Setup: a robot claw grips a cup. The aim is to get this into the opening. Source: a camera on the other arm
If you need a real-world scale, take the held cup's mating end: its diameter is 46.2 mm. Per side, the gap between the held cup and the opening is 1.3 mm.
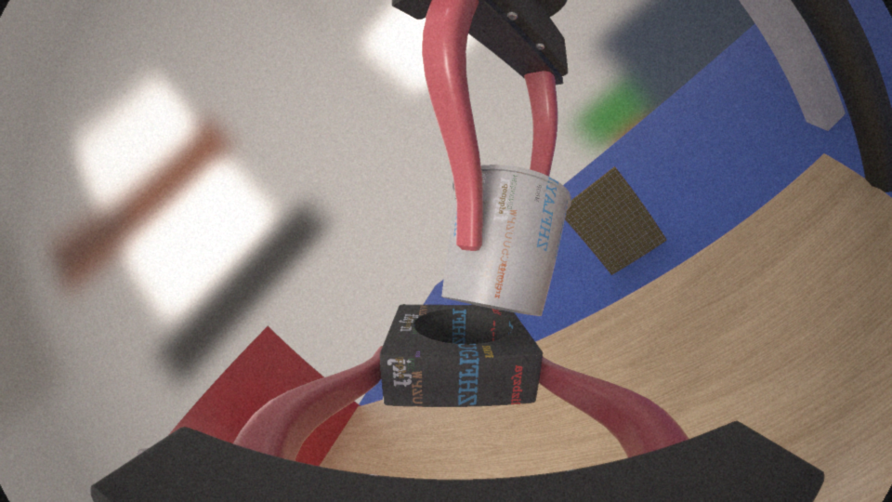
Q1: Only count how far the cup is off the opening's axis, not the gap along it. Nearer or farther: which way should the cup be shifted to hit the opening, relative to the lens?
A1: Farther
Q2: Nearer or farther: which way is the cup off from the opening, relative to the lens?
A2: Nearer
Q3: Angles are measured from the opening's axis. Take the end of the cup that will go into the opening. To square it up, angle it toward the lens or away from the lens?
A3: Away from the lens
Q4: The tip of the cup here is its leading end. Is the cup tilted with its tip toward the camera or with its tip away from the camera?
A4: It's tilted 19° with its tip toward the camera.
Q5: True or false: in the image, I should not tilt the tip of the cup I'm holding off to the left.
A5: True
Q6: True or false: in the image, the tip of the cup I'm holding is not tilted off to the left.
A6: False
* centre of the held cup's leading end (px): (491, 307)
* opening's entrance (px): (463, 323)
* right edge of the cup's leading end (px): (540, 316)
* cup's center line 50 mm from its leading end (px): (510, 204)
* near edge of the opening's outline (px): (460, 344)
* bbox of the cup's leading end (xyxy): [441, 296, 541, 316]
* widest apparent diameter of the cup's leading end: 101 px
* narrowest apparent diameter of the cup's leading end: 3 px
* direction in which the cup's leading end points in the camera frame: [-0.21, 0.96, -0.17]
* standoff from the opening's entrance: 11.7 mm
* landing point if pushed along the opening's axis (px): (490, 330)
